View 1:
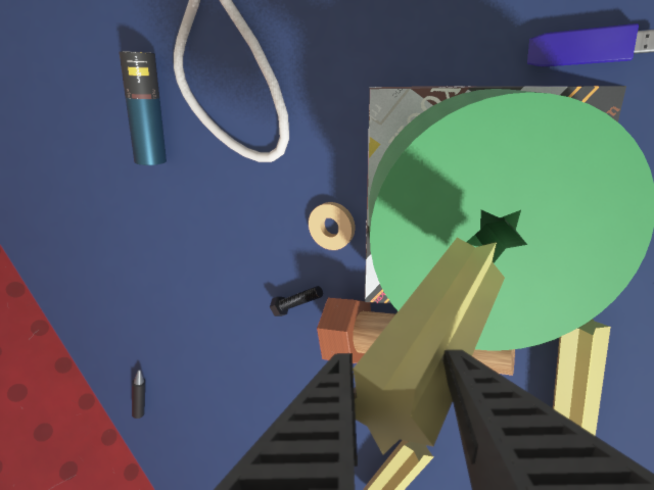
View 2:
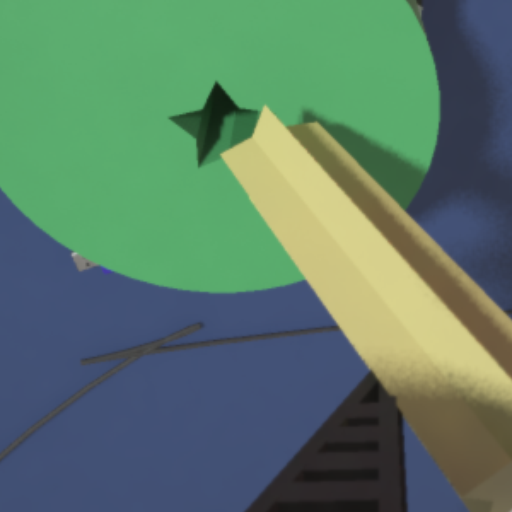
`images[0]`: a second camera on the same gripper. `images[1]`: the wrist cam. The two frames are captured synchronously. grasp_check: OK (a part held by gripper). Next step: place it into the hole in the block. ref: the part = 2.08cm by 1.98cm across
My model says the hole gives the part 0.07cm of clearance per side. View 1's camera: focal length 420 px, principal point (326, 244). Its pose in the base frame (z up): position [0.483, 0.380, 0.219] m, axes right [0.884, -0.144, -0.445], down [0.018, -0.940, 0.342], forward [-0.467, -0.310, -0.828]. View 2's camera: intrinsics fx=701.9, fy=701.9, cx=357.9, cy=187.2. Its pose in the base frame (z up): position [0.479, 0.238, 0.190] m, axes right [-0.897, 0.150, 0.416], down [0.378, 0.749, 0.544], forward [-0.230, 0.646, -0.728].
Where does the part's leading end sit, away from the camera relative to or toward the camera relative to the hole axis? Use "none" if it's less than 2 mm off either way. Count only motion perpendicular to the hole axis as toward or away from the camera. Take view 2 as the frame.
toward
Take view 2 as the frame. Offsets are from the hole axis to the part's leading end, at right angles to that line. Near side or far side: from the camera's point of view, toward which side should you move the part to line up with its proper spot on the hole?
Far side
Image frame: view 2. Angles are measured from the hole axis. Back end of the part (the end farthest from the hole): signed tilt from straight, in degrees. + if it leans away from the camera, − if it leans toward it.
-7°
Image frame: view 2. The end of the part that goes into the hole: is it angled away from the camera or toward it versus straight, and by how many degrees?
Away from the camera, 7°
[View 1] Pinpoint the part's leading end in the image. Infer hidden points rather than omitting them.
(474, 263)
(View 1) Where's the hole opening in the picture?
(497, 234)
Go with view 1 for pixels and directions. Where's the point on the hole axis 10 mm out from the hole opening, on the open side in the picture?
(505, 244)
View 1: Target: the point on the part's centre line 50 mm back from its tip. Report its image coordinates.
(429, 337)
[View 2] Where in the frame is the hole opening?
(224, 130)
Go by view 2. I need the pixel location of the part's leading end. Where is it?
(272, 152)
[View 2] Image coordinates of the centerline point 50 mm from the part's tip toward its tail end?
(403, 311)
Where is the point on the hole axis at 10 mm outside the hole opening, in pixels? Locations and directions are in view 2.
(219, 155)
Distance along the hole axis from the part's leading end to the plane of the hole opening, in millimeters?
16.4 mm
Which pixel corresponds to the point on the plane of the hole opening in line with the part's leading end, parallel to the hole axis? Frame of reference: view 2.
(276, 109)
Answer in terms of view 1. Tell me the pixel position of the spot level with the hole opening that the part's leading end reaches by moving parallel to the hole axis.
(463, 245)
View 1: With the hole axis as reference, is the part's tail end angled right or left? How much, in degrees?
left, 26 degrees
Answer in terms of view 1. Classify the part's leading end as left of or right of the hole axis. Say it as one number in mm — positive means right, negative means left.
-11.8
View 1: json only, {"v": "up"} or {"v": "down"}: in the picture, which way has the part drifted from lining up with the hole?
{"v": "down"}
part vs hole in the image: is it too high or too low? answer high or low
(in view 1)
low
